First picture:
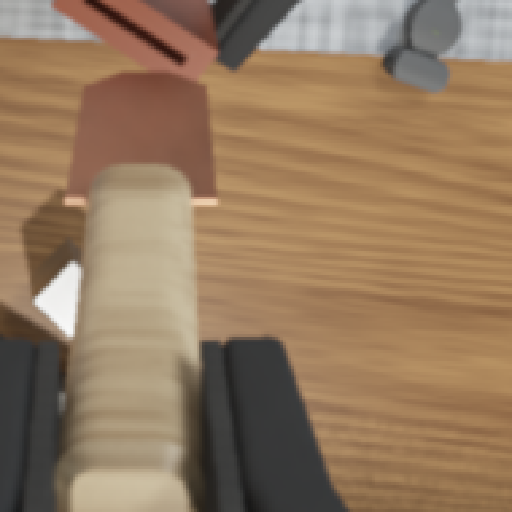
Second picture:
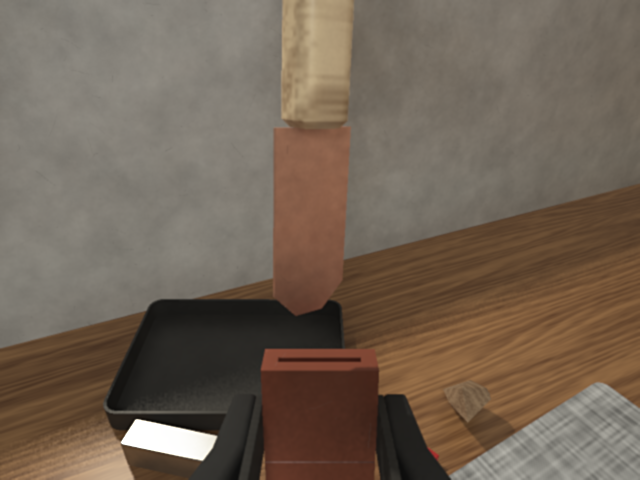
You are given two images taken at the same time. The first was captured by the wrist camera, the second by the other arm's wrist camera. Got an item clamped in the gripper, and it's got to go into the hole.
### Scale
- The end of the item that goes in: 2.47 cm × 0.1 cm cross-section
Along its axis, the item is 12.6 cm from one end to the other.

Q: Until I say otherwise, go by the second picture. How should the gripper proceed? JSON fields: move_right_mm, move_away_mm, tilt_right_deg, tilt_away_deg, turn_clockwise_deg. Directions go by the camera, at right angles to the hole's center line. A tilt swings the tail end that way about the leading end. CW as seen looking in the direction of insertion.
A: {"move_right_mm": 3.5, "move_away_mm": -1.5, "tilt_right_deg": -2, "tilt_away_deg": 0, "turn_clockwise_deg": 36}
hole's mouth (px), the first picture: x=135, y=29
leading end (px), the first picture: x=145, y=72
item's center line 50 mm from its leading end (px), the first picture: x=141, y=186
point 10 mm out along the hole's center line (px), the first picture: x=135, y=47
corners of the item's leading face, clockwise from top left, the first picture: x=122, y=71, x=169, y=71, x=169, y=74, x=122, y=74
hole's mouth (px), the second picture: x=319, y=359
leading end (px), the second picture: x=308, y=311
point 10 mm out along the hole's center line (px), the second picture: x=319, y=331
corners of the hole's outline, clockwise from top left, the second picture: x=278, y=357, x=361, y=357, x=361, y=361, x=278, y=361
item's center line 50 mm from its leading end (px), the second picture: x=313, y=147
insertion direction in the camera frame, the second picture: [0.00, 0.95, 0.31]
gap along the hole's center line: 0.0160 m
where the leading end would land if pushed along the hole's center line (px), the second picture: x=308, y=357
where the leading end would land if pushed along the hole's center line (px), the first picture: x=144, y=43
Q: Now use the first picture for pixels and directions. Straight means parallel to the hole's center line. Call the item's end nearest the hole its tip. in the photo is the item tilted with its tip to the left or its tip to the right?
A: right
